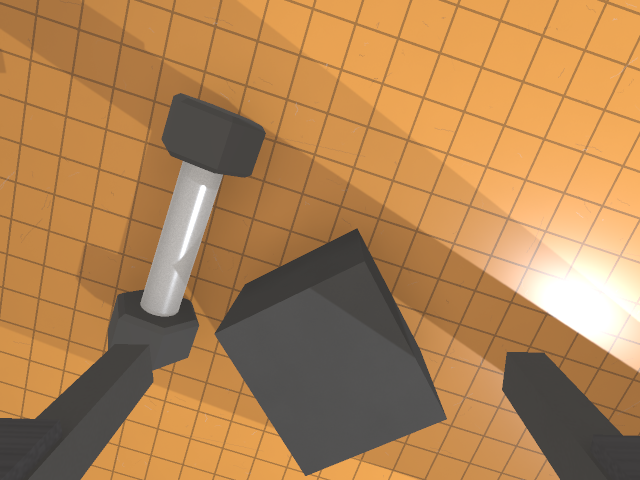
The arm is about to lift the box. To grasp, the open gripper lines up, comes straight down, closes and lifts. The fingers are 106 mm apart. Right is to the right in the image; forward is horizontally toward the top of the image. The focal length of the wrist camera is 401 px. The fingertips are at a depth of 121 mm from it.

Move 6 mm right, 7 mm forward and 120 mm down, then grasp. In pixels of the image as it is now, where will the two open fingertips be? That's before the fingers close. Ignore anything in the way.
(250, 241) and (432, 243)

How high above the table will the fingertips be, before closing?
36 mm

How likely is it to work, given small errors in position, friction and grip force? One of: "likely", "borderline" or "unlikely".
unlikely

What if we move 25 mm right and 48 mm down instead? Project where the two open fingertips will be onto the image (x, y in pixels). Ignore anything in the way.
(261, 302) and (519, 306)

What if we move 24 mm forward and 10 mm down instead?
(158, 277) and (499, 282)
